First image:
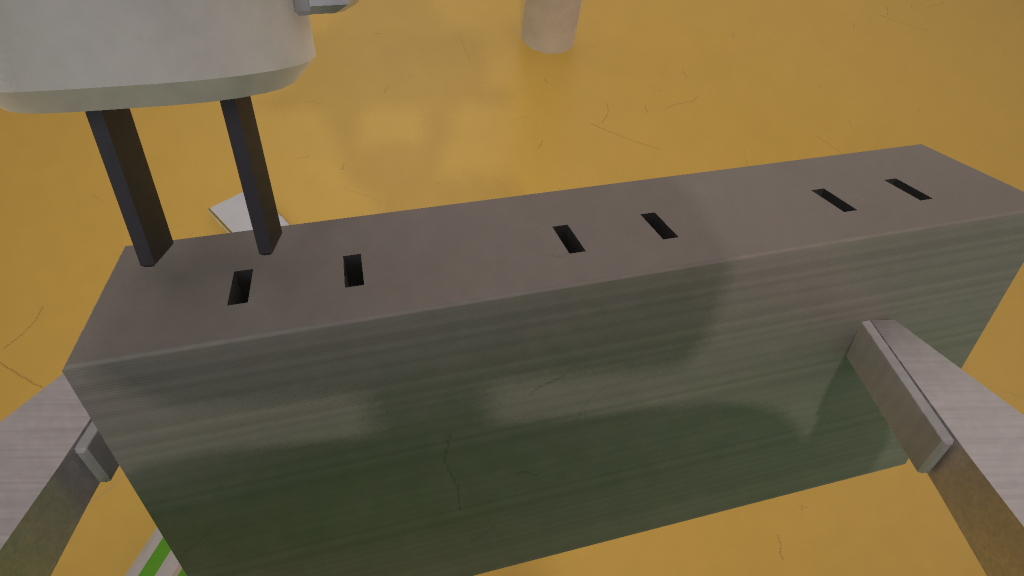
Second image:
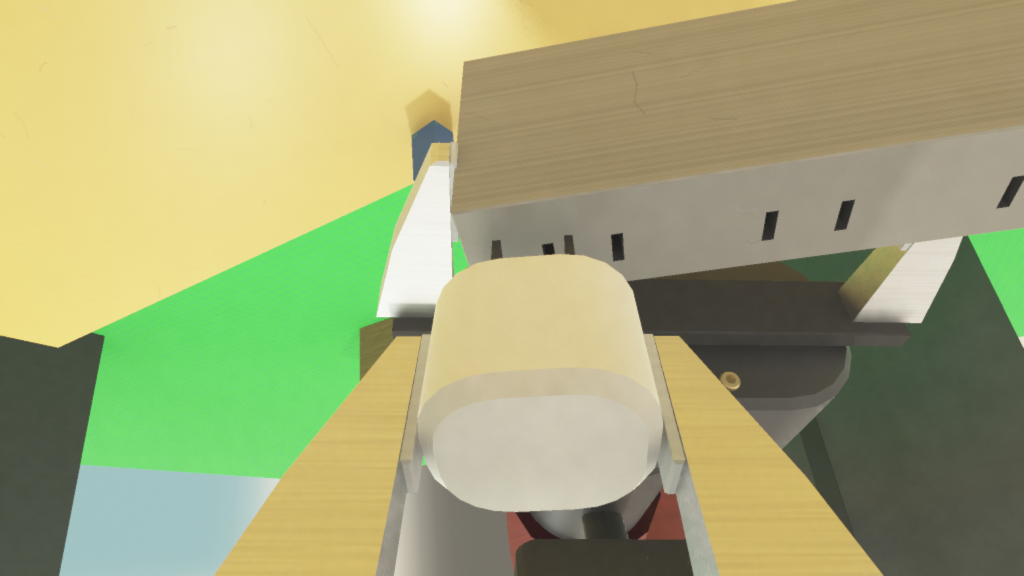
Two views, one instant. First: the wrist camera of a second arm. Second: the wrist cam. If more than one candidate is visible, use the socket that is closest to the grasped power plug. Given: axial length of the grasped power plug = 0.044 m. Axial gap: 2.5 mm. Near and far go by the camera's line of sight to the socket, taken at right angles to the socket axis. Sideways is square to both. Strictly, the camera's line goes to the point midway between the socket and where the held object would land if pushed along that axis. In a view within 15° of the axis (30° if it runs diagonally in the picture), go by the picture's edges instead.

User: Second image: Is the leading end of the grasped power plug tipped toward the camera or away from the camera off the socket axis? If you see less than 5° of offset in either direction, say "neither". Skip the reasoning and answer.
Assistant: Away
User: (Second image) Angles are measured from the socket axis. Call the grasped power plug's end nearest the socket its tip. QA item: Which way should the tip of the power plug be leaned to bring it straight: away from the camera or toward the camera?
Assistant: The tip should be leaned 8° toward the camera.
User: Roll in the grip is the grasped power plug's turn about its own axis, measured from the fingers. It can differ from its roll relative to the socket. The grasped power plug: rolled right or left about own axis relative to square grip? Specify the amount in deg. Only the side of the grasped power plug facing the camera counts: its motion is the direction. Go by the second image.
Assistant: Left, 5°
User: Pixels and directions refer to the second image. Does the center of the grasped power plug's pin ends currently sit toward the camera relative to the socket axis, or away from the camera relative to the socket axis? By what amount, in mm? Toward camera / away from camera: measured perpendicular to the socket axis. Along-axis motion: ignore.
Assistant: Toward, 4.0 mm
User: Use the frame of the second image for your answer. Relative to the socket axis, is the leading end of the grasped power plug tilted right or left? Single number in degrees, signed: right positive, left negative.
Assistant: 0
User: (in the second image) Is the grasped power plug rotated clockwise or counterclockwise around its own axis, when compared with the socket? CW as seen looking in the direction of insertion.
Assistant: Clockwise
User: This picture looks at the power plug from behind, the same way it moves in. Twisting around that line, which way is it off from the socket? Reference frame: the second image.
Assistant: Clockwise.
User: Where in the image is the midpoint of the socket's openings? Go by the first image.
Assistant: [298, 278]
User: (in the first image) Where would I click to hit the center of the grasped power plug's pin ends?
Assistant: [216, 251]
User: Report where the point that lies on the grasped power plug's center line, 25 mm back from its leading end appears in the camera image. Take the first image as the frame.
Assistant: [147, 19]
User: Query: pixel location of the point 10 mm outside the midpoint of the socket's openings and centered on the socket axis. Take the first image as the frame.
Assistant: [277, 201]
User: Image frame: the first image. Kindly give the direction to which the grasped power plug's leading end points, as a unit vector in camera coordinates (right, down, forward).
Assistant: [0.04, 0.89, 0.46]
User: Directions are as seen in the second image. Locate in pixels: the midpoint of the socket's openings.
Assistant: [583, 252]
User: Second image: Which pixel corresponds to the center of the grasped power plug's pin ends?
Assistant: [533, 251]
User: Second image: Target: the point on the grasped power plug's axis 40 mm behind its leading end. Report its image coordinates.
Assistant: [539, 431]
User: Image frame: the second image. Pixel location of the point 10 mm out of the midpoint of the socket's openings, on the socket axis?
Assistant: [589, 291]
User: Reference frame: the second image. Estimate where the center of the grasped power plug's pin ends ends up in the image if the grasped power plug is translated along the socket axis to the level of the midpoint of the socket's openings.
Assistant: [532, 241]
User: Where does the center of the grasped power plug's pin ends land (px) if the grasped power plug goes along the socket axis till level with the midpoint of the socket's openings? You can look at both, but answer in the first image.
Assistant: [222, 268]
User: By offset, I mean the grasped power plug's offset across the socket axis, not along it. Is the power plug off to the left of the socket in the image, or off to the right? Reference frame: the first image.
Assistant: It's off to the left.
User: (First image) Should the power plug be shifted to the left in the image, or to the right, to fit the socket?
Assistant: It should be shifted to the right.
